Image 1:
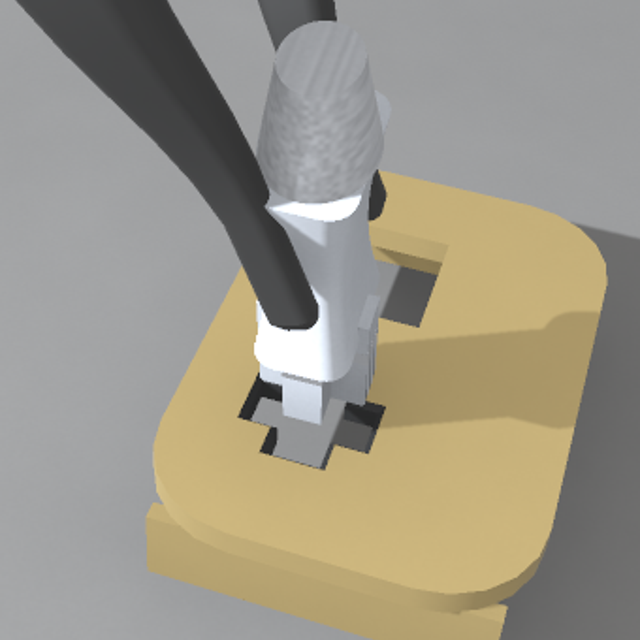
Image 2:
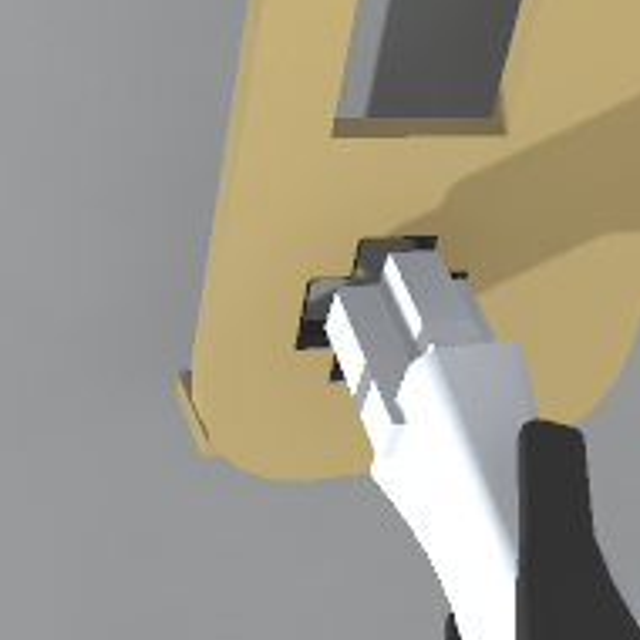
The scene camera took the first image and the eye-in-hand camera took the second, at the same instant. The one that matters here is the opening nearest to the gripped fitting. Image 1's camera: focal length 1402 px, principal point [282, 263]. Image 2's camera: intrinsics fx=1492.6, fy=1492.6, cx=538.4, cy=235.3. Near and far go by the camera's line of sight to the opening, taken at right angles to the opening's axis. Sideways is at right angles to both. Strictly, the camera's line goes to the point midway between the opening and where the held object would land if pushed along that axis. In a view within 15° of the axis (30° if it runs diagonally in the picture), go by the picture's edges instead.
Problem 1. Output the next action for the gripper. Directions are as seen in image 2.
Tilt the gripped fitting's tail end 7° right and 9° closer to the camera, pivoting on its tip. Shift the gripped fitting 1.9 mm left and 3.6 mm farther from the camera. Then guide it straight in.
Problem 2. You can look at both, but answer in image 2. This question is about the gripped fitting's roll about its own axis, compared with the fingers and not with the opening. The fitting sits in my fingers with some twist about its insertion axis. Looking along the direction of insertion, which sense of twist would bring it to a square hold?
Clockwise
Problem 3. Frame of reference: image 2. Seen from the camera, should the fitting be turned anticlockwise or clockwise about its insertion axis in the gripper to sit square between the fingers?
Clockwise
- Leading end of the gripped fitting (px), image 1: [317, 378]
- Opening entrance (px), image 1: [312, 412]
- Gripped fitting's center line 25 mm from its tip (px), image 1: [318, 285]
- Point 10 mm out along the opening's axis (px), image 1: [316, 368]
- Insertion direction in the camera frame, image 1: [-0.05, 0.74, 0.67]
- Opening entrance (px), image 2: [382, 309]
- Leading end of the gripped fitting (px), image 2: [395, 299]
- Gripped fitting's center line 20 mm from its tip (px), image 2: [451, 425]
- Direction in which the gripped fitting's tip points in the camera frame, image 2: [-0.38, -0.69, 0.62]
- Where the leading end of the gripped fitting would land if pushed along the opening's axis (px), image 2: [384, 283]
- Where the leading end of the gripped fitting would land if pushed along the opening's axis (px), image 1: [316, 393]
